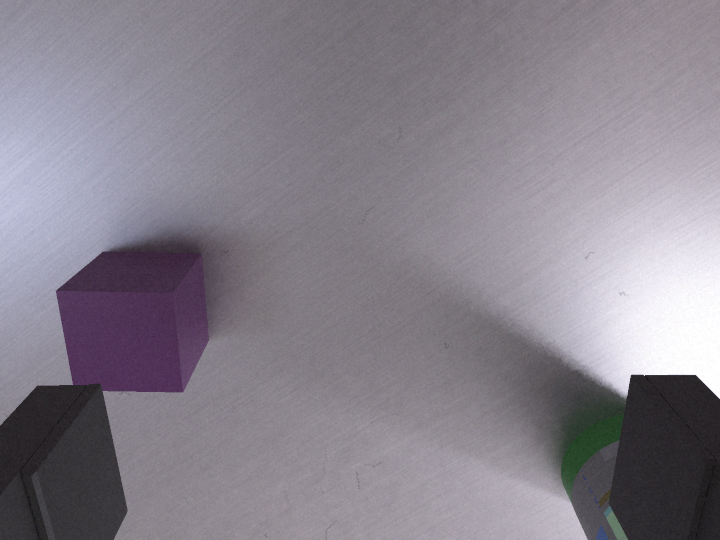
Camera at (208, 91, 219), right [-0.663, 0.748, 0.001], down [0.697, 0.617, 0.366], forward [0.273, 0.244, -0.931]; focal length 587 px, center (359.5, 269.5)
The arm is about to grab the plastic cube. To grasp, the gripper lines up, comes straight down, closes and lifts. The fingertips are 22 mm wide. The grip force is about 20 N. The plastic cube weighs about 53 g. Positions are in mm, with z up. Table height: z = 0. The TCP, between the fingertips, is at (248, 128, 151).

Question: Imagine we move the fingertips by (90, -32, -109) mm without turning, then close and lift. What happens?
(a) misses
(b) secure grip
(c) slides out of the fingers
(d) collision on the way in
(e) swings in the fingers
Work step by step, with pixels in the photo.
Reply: Open fingertips: (15, 352) and (222, 348)
Their height above the table: 42 mm
Way in: clear.
Between the pads: nothing. They close 3 mm short of it.
Answer: a

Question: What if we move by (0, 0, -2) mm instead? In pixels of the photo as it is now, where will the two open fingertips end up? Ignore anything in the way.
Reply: (121, 441) and (612, 432)

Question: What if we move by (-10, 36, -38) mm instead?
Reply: (354, 395) and (689, 390)
